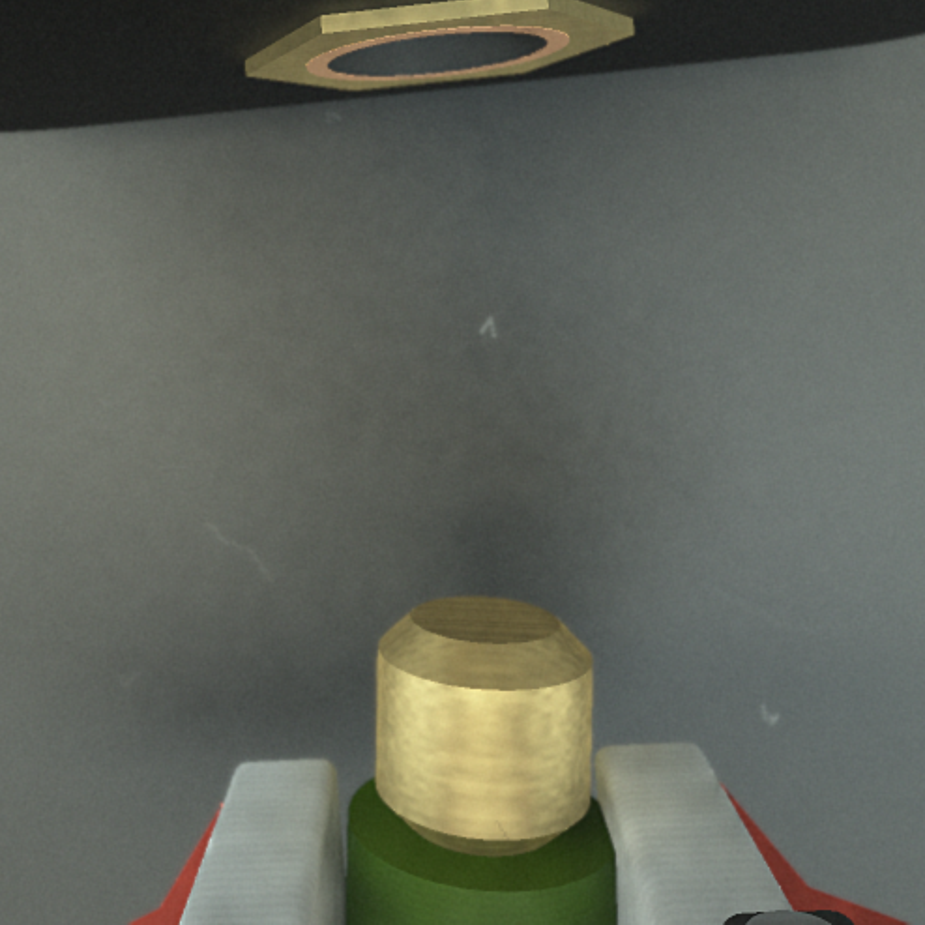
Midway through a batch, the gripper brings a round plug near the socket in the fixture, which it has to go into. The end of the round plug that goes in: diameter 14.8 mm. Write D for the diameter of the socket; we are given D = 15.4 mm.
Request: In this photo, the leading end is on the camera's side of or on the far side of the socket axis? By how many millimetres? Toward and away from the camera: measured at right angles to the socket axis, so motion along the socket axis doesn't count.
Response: Camera's side, 0.2 mm

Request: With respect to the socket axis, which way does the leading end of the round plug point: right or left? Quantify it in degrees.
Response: Right, 6.0 degrees

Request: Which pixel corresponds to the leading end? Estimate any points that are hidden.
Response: (484, 618)

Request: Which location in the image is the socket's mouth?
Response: (436, 55)

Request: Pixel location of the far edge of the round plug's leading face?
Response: (482, 596)

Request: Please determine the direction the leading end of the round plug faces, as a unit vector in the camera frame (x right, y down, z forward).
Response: [0.02, -1.00, -0.02]

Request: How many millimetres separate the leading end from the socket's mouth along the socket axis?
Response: 39.5 mm

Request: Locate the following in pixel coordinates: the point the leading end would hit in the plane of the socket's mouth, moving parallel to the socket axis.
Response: (436, 55)

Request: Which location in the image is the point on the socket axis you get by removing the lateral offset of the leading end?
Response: (484, 617)

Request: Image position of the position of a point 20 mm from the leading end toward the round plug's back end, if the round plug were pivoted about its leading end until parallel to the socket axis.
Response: (509, 904)
